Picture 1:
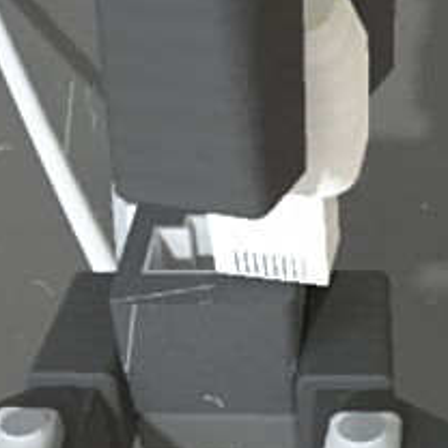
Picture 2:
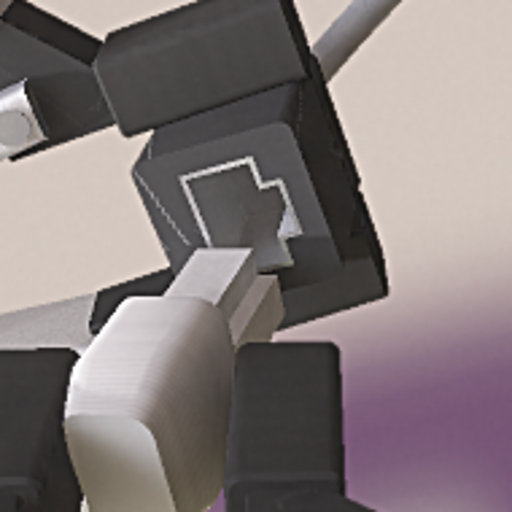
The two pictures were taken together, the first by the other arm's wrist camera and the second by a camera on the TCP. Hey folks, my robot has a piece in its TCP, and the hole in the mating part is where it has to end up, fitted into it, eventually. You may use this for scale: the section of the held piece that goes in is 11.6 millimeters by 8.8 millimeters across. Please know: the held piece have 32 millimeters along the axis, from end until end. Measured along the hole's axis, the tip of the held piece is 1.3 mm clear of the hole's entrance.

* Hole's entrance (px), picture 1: (209, 249)
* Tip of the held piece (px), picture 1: (279, 256)
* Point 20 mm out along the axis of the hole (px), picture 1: (191, 86)
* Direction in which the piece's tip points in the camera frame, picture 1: [0.01, 0.65, 0.76]
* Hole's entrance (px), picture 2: (237, 220)
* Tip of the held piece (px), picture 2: (235, 293)
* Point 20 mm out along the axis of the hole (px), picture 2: (201, 314)
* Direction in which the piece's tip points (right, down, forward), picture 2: [0.26, -0.55, 0.79]
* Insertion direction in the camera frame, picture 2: [0.09, -0.53, 0.84]
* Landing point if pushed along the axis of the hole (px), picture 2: (237, 287)
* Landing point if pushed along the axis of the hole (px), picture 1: (279, 265)
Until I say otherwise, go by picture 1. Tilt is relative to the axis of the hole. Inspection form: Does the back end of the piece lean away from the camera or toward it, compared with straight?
The back end leans 10° toward the camera.
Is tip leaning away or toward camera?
away
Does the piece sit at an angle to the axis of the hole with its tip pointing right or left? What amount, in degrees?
2° right
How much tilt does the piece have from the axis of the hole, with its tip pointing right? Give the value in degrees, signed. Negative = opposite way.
2
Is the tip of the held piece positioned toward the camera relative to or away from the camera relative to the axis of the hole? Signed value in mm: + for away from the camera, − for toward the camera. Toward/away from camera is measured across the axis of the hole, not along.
-4.1
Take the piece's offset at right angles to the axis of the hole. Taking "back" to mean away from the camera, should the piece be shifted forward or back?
back
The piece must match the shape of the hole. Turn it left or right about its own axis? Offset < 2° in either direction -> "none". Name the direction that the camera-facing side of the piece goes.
Right
